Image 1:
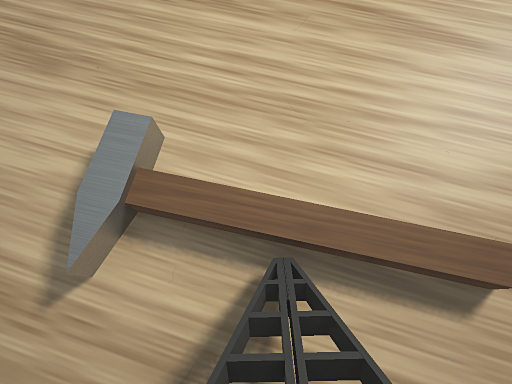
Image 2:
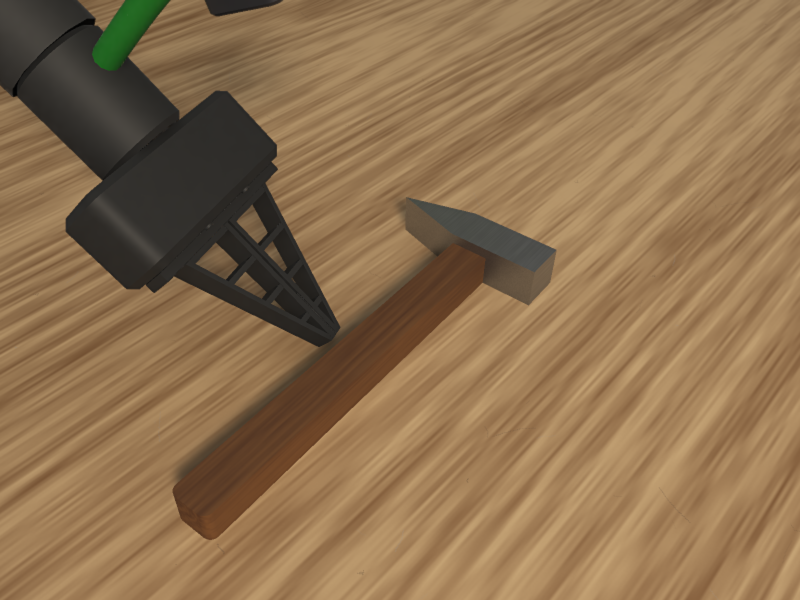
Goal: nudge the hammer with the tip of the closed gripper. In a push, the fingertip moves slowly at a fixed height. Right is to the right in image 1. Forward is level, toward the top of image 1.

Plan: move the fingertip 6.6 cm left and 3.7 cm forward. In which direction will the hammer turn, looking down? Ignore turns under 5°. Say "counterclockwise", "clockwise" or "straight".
counterclockwise

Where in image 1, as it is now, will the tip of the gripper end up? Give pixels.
(174, 204)
